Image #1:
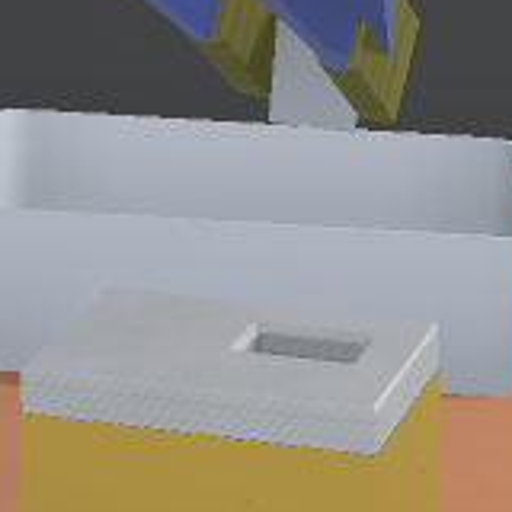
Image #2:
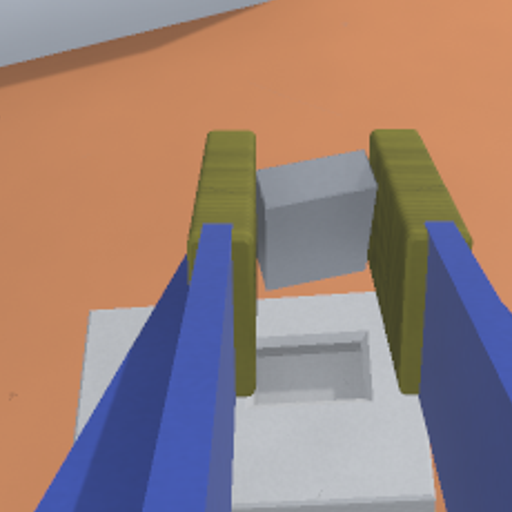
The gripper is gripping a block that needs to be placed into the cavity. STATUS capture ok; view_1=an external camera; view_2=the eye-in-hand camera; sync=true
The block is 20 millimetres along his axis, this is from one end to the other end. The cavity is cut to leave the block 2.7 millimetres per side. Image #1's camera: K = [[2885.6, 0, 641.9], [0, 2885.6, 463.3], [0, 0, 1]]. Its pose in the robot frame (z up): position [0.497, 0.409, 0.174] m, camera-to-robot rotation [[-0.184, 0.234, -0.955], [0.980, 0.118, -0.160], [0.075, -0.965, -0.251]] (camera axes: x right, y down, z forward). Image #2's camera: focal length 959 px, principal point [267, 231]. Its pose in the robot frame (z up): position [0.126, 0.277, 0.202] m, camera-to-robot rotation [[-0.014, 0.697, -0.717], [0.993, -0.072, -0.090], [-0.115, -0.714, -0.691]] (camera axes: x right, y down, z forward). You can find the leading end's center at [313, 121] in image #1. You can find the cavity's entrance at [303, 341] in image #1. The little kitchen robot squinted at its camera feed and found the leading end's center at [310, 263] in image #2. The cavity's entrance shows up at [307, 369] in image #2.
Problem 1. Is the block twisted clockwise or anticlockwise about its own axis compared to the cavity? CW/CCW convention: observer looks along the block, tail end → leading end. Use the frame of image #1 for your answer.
Anticlockwise
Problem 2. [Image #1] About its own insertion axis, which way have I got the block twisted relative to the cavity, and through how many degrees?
Counterclockwise, through 12.9 degrees.
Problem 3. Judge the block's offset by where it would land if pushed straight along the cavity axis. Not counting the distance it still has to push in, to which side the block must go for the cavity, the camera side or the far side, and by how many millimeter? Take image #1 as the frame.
To the far side, 6.7 mm.
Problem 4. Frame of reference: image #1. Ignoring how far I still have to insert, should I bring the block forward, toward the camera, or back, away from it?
I should bring it back.
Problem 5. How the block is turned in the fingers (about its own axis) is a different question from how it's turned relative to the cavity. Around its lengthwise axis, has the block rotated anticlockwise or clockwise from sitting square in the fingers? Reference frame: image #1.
Anticlockwise
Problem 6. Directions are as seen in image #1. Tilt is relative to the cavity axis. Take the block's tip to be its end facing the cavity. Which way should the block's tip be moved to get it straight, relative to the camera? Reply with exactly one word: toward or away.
toward
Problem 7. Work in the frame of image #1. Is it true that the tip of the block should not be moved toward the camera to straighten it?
No
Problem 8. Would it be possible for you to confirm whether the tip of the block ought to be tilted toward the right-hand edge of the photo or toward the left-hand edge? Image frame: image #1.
It ought to be tilted toward the right-hand edge.
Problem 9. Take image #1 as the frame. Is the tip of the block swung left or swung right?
It's swung left.
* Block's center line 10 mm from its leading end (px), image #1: [318, 65]
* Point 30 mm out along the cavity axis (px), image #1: [302, 179]
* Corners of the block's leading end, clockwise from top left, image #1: [271, 109], [356, 119], [354, 133], [268, 122]
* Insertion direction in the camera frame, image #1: [-0.04, 0.91, 0.41]
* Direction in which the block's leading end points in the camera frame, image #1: [-0.14, 0.87, 0.46]
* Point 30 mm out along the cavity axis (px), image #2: [292, 278]
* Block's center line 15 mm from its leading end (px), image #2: [314, 202]
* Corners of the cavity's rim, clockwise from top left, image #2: [253, 344], [360, 337], [364, 394], [253, 401]
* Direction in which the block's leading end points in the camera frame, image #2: [0.01, 0.55, 0.83]
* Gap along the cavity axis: 42.6 mm
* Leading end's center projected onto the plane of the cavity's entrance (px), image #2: [329, 397]
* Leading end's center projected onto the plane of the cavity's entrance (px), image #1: [314, 356]
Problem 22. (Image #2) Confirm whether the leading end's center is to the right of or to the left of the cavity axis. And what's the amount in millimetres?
3.1 mm right
